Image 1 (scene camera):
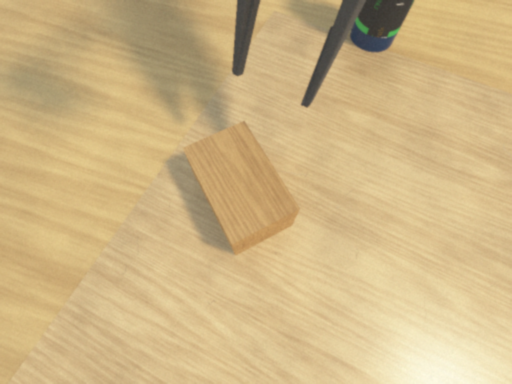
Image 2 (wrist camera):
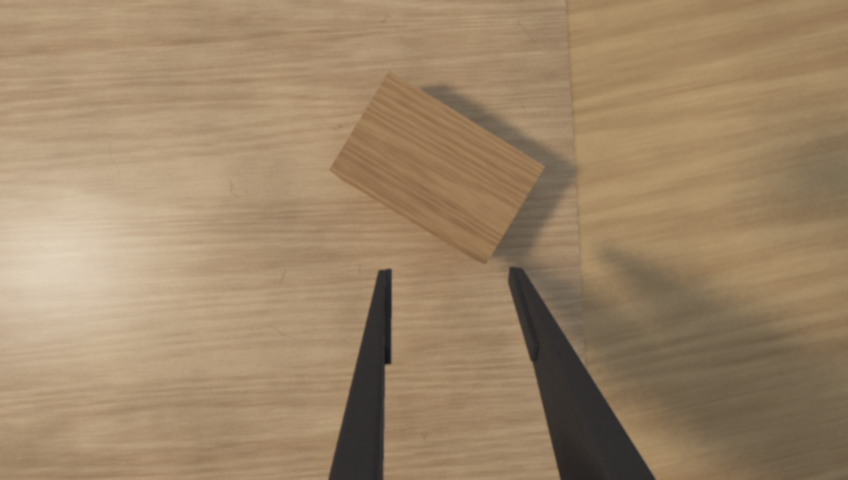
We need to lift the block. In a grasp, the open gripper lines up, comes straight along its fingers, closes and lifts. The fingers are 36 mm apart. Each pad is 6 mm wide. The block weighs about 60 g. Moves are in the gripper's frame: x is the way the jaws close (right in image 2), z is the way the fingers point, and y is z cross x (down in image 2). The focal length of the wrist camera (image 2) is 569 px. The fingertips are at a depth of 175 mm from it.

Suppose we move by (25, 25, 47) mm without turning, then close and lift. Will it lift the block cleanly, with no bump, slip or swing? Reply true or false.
false
